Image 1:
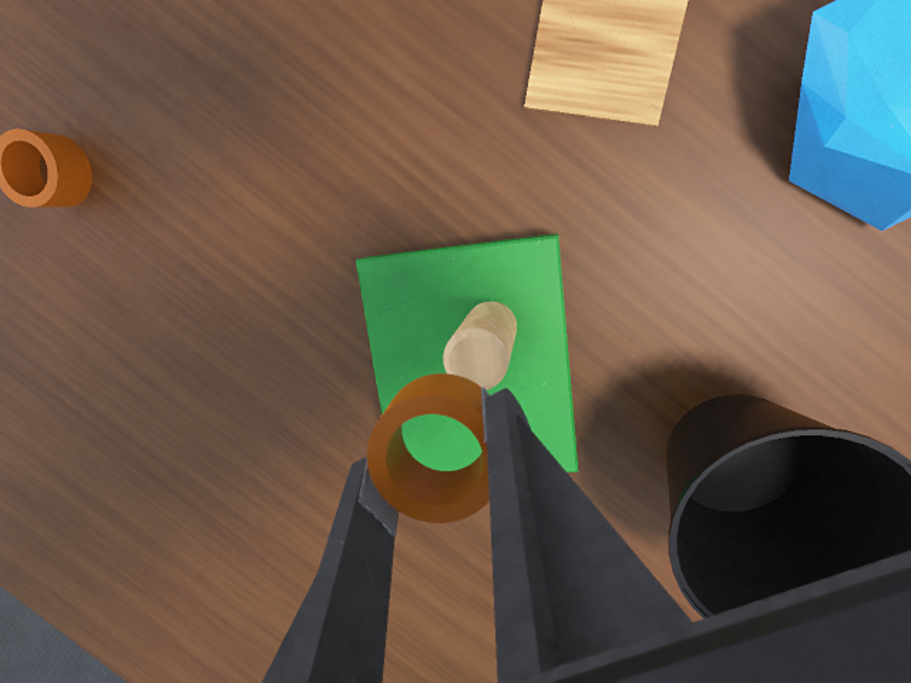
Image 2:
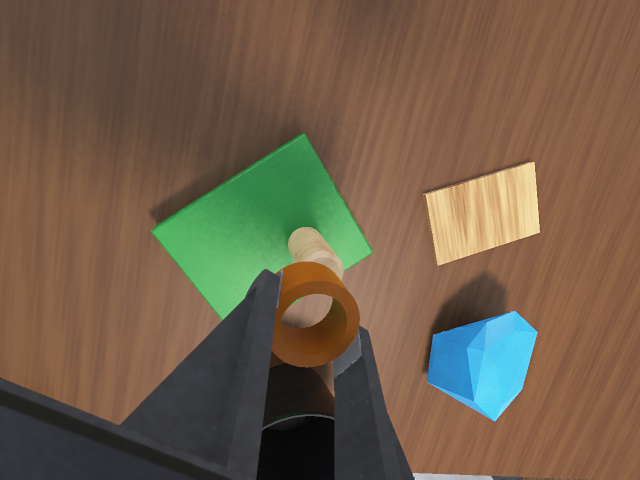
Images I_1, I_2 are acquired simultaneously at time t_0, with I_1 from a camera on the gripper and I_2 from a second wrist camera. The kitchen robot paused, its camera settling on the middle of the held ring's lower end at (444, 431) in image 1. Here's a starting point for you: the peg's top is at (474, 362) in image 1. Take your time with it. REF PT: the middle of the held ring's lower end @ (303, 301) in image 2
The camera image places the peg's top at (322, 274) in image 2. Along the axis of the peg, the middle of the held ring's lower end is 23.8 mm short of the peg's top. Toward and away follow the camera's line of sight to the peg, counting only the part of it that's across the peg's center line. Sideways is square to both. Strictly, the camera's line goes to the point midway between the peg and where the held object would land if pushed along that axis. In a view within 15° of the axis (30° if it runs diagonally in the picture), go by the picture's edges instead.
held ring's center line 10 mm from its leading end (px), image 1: (438, 447)
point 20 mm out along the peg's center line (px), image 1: (464, 384)
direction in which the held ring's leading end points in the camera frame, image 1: [0.11, -0.22, 0.97]
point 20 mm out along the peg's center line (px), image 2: (333, 293)
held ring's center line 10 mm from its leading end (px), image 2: (309, 314)
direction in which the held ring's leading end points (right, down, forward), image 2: [-0.24, -0.29, 0.93]
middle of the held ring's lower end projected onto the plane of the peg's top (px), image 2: (294, 276)
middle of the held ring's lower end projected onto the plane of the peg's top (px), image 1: (459, 397)

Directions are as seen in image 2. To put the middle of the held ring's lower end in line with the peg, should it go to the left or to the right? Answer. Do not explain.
right

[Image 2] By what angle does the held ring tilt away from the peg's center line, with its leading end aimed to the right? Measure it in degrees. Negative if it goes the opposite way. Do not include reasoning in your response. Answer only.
-1.7

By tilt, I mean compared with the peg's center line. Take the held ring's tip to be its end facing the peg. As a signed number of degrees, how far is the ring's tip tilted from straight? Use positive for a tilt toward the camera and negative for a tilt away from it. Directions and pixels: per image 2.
+3.2°

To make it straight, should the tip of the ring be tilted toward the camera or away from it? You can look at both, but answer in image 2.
The tip should be tilted 3.2° away from the camera.

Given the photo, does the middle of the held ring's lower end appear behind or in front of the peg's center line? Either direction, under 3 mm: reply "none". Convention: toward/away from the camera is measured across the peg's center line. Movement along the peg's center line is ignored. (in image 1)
behind

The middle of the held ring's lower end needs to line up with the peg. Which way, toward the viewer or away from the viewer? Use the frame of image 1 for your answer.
toward
